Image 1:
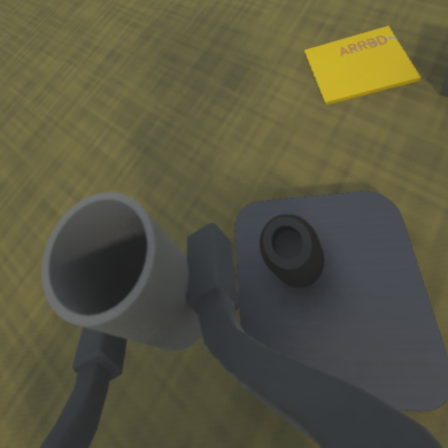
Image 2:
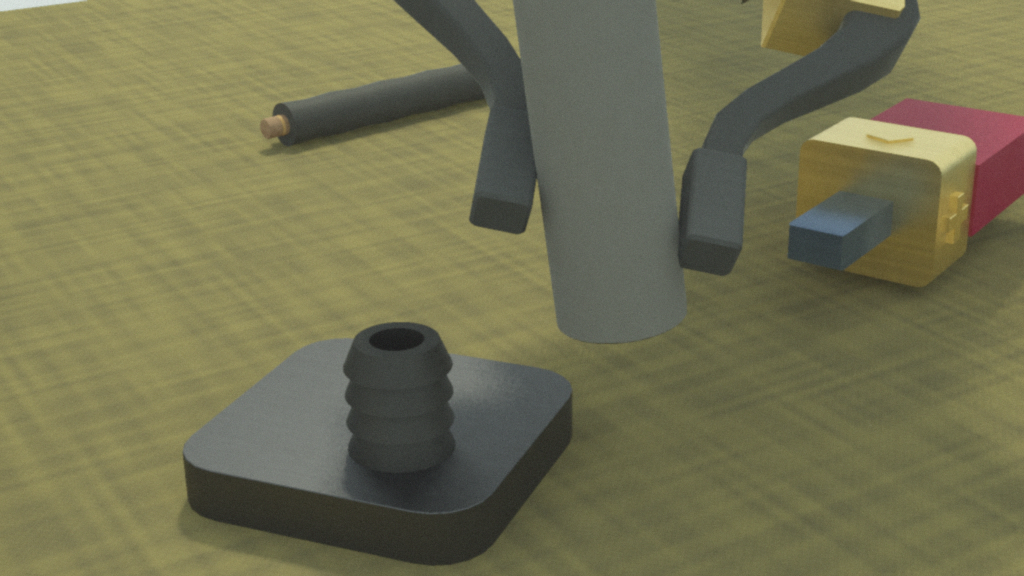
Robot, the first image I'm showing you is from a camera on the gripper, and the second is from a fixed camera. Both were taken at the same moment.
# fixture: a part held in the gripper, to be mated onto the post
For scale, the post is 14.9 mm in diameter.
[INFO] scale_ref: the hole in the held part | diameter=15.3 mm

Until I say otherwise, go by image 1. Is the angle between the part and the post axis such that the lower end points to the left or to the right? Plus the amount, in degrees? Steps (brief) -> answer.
Lower end at x=175, y=303
30 mm back along its center line: x=136, y=278
If it were straight, that would be at x=117, y=284
The difference has a component of 17.8 px to the right
At about 4.97 px/mm, that's 17.8 / 4.97 = 3.6 mm
Its tail end leans asin(3.6 / 30) = 7° that way, so its lower end points to the left
=> left, 7°
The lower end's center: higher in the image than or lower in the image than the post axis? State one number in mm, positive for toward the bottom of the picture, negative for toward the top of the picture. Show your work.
Lower end at x=175, y=303, post at x=286, y=241
Gap along the axis ≈ 2.3 mm
Pushed straight on, it lands at x=178, y=304
Its miss has a component of 56.1 px toward the bottom of the picture
Scale that way ≈ 4.78 px/mm
Offset = 56.1 / 4.78 = 11.7 mm
=> 11.7
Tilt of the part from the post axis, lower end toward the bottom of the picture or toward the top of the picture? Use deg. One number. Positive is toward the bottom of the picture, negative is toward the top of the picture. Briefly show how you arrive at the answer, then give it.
Lower end at x=175, y=303
30 mm back along its center line: x=136, y=278
If it were straight, that would be at x=117, y=284
The difference has a component of 5.4 px toward the top of the picture
At about 6.43 px/mm, that's 5.4 / 6.43 = 0.8 mm
Its tail end leans asin(0.8 / 30) = 2° that way, so its lower end points toward the bottom of the picture
=> 2
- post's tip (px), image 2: x=396, y=339
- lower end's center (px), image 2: x=622, y=317
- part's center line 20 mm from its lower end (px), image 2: x=605, y=176
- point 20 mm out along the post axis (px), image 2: x=389, y=198
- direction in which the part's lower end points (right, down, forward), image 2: [0.14, 0.92, 0.37]
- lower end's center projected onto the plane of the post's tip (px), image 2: x=621, y=333
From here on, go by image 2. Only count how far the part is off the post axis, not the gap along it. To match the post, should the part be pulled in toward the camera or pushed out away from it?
Pulled in
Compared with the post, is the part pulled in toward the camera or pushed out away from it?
Pushed out
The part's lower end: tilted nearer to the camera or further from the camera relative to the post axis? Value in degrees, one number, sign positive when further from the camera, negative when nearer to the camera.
-1
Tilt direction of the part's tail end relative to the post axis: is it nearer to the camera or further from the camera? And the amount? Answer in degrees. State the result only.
further, 1°
